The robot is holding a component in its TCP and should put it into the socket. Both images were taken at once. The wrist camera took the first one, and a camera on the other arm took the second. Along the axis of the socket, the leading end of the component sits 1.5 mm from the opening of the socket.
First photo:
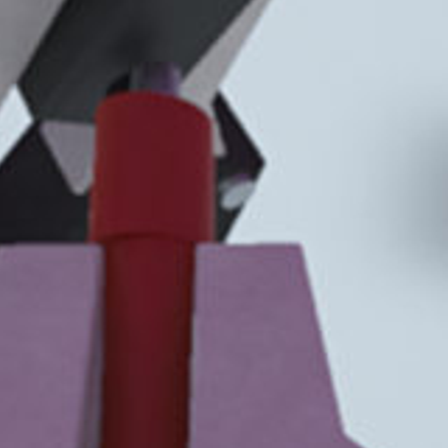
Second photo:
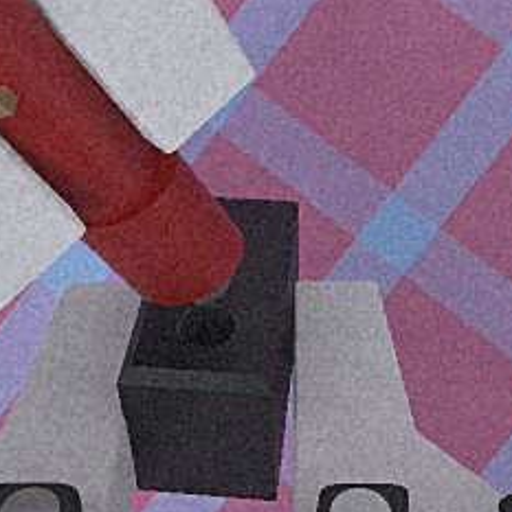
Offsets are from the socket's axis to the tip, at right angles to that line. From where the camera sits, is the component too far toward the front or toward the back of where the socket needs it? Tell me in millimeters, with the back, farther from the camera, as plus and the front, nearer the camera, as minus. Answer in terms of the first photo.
-2.5 mm

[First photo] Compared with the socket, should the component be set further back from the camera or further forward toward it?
Further back

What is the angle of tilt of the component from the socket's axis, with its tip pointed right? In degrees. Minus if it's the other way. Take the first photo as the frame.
25

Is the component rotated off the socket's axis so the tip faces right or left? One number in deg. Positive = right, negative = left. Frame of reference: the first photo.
25
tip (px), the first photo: x=156, y=73
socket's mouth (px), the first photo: x=130, y=89
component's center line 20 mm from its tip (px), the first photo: x=150, y=280
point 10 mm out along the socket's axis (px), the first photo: x=175, y=174
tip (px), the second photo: x=208, y=283
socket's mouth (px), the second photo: x=207, y=324
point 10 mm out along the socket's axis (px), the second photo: x=199, y=241
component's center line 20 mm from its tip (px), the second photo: x=98, y=162
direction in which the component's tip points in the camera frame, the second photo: [0.36, 0.51, 0.78]
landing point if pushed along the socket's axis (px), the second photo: x=209, y=294
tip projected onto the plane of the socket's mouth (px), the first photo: x=149, y=61
